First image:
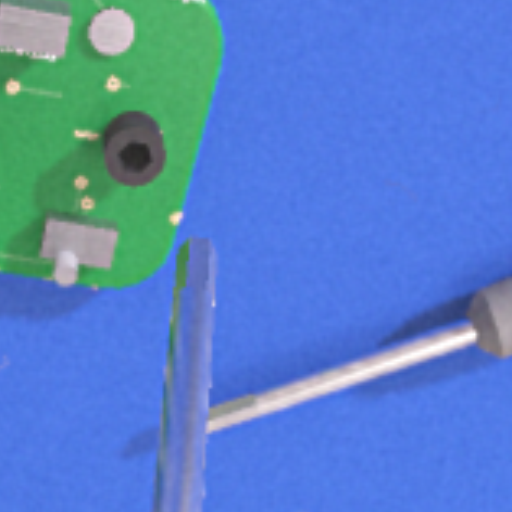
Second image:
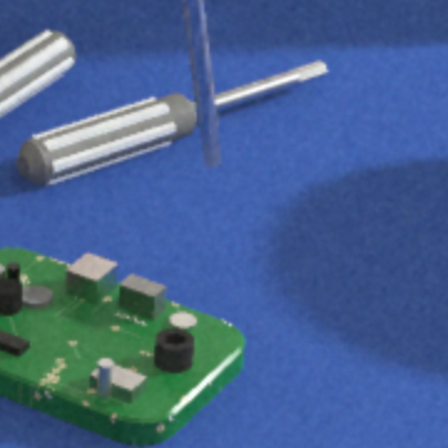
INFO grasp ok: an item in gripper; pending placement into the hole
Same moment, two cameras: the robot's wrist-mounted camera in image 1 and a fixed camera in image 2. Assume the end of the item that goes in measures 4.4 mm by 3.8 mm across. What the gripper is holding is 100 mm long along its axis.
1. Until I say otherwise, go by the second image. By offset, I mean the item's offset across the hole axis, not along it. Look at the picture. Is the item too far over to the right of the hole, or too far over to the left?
right

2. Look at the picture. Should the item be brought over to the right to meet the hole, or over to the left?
left

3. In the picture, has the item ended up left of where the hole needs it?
No

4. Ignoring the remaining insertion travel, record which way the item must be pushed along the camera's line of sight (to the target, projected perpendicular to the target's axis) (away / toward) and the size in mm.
Toward, 5.4 mm

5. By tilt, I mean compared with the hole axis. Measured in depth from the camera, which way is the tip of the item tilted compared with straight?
Away from the camera

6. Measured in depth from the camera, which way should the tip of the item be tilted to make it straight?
Toward the camera

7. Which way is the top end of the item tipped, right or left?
It's tipped left.
